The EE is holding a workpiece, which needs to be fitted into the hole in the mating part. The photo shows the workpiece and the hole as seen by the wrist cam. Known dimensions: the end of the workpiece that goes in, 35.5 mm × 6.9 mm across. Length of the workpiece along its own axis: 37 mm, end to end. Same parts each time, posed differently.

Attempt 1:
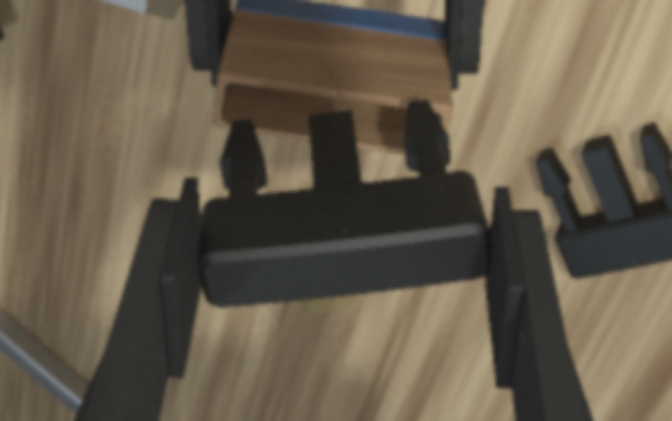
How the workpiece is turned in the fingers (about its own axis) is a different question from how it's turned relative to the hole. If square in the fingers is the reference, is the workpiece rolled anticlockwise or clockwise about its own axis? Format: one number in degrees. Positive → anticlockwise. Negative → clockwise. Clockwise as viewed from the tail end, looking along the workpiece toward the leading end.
+6
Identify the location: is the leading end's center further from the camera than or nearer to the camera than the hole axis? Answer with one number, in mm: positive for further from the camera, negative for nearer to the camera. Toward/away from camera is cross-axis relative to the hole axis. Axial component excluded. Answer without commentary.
-3
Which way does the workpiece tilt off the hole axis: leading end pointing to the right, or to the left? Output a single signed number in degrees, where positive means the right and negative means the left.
-5
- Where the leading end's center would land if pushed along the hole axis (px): (333, 106)

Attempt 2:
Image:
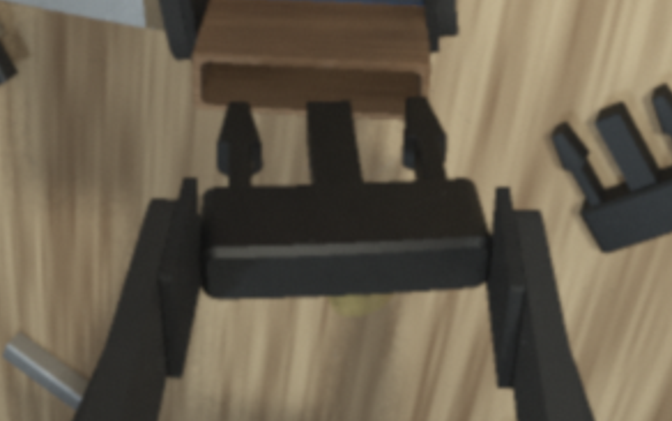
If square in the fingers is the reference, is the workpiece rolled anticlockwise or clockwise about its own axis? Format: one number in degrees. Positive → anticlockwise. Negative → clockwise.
0
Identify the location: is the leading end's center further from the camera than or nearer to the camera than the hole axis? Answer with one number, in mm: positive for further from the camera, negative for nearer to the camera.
0
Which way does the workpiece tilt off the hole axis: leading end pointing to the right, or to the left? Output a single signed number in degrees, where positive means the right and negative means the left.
-7
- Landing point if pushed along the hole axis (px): (329, 93)

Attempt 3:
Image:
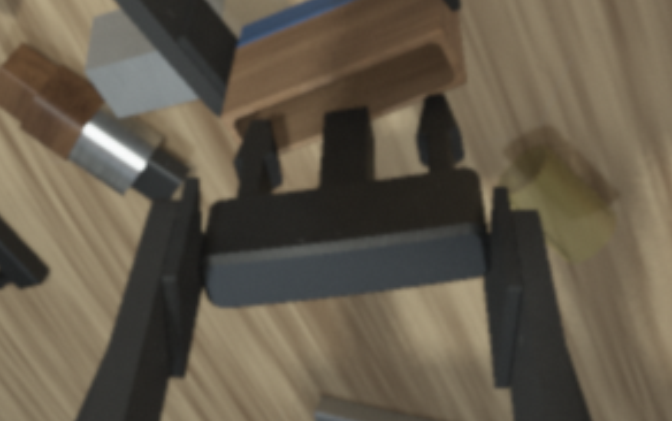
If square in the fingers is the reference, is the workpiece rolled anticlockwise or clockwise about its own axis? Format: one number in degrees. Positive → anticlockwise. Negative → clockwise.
+12
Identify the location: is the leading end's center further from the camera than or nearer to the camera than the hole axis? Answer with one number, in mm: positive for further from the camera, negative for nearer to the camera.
+3
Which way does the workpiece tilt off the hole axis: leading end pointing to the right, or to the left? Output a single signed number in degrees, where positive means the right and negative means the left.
0
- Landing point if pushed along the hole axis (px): (350, 119)

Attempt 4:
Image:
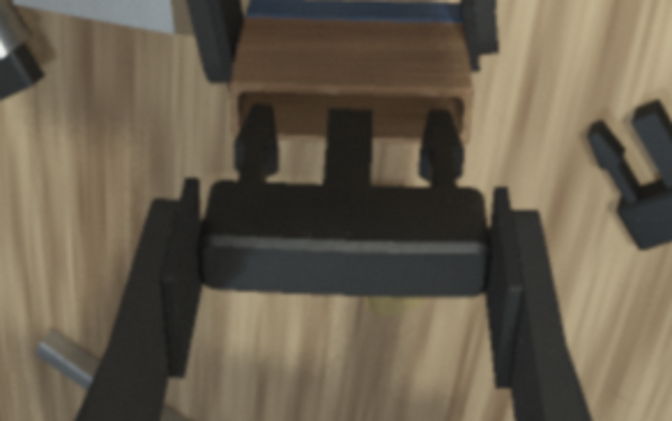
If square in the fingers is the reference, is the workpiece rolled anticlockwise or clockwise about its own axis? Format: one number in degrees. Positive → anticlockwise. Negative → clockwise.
0
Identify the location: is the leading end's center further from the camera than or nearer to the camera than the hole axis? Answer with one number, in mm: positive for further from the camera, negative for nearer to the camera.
0
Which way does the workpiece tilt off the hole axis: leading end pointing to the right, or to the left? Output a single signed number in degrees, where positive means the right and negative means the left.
0
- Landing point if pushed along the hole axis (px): (350, 116)

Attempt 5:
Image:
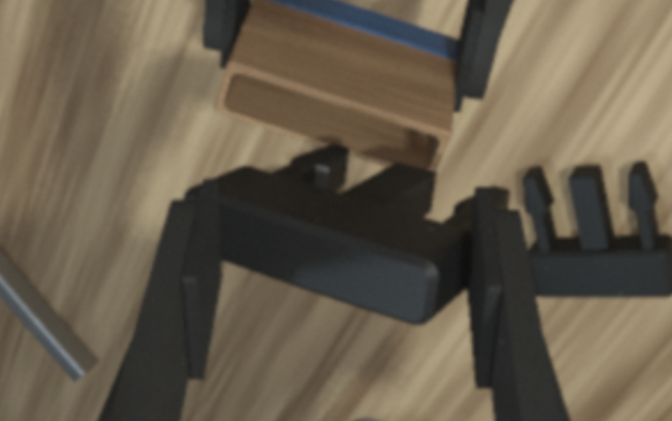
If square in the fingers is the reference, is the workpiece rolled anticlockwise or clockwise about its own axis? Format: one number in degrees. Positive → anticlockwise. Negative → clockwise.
-6
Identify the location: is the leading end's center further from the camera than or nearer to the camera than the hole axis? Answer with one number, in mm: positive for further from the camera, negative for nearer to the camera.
+1
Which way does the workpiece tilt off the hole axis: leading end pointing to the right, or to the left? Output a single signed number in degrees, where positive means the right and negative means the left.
+24
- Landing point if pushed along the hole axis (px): (420, 144)

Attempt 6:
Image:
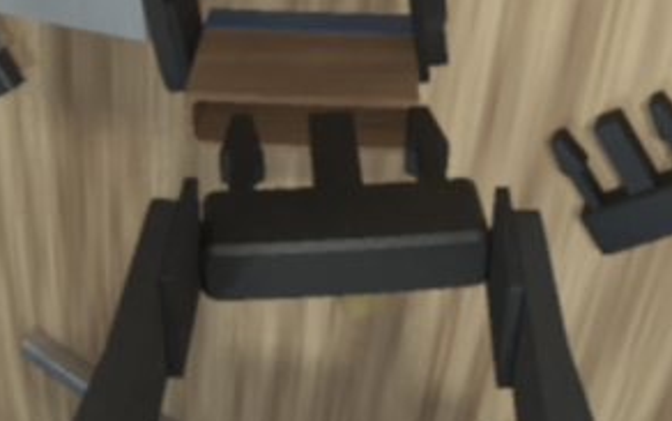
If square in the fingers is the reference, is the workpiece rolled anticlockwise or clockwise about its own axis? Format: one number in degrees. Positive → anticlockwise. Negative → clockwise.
+2
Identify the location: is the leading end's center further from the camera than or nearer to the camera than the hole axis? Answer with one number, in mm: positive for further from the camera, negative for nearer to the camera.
-5
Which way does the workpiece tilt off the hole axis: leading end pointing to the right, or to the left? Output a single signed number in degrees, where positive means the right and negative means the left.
-6
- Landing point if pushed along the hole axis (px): (332, 104)

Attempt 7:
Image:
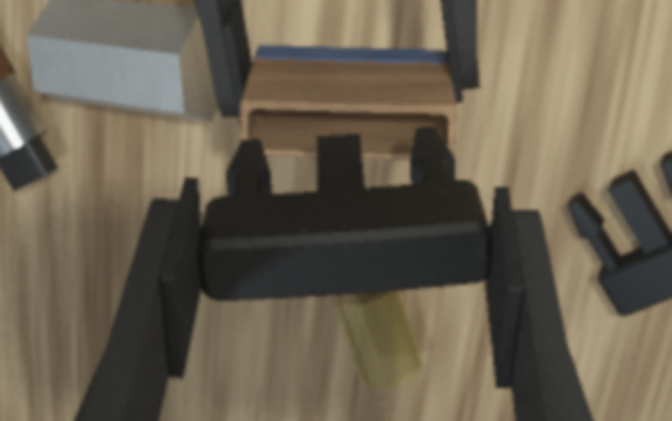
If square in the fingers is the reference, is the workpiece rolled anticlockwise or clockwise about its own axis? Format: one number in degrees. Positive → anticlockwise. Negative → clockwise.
+5
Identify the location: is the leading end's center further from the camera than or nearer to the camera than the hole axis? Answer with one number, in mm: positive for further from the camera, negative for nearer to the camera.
-7
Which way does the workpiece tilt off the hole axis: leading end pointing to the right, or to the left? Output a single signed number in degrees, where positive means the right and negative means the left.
-3
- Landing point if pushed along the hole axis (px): (343, 97)

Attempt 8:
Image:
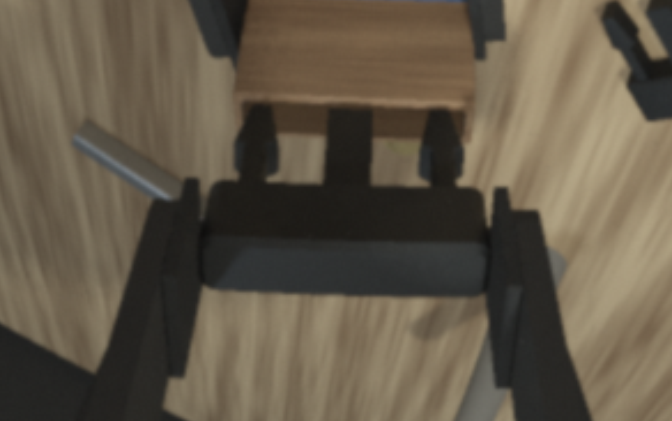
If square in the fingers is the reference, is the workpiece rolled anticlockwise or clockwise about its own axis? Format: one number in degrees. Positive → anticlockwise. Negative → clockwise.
0
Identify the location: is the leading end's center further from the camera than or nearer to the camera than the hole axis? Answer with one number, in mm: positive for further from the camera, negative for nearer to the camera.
-3
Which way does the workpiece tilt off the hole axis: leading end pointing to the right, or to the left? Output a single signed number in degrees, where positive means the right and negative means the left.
-1
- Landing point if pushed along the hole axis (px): (351, 110)
